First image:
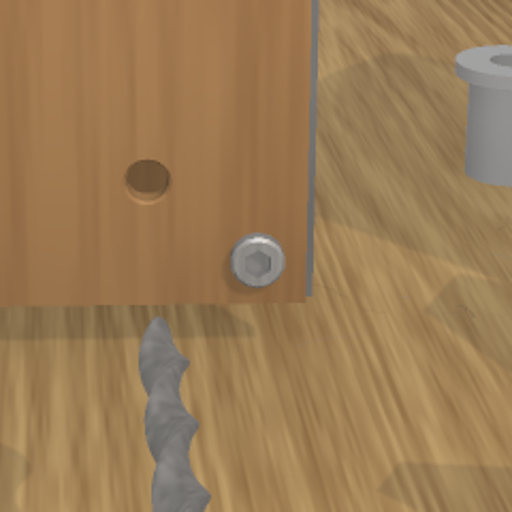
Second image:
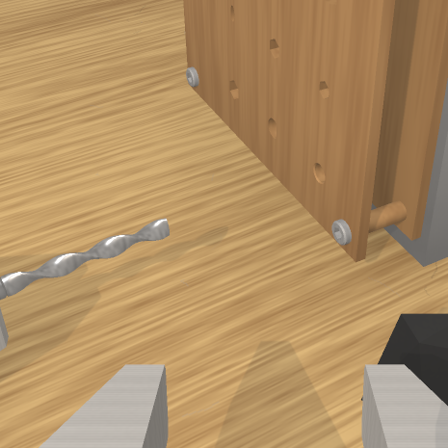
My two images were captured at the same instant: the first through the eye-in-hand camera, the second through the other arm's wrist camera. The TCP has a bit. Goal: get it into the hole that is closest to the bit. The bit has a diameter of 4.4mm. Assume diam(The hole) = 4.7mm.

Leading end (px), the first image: (161, 338)
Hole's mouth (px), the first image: (147, 182)
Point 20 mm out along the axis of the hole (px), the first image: (148, 253)
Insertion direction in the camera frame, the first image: [-0.03, -0.32, 0.95]
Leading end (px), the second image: (167, 226)
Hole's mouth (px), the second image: (319, 173)
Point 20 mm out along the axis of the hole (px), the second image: (244, 197)
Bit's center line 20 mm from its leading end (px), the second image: (79, 258)
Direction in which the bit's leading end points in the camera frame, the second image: [0.85, -0.32, 0.41]
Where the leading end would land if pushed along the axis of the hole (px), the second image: (321, 175)
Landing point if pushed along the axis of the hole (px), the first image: (156, 181)
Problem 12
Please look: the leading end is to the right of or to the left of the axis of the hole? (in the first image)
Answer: Right
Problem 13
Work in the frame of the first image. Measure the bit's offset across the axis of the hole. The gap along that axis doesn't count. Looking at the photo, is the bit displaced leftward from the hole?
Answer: No
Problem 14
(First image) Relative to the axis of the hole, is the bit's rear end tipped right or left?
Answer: Right
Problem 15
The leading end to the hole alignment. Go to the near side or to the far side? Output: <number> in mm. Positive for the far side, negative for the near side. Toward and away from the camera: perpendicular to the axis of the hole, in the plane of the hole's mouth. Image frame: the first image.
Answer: 0.0
